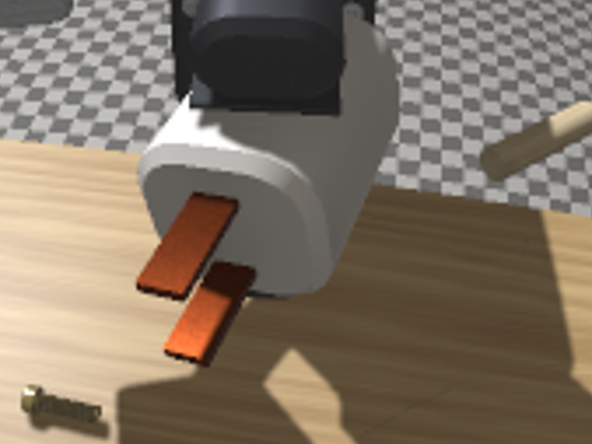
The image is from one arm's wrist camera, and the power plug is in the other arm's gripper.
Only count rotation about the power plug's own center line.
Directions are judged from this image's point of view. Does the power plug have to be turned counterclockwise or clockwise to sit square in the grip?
clockwise
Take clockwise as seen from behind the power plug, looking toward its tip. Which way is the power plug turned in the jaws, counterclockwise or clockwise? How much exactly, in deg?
clockwise, 12 degrees
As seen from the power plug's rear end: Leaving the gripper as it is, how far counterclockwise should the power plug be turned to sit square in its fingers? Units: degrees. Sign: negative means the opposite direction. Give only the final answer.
+12
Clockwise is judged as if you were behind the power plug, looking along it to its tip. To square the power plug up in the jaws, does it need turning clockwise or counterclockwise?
counterclockwise
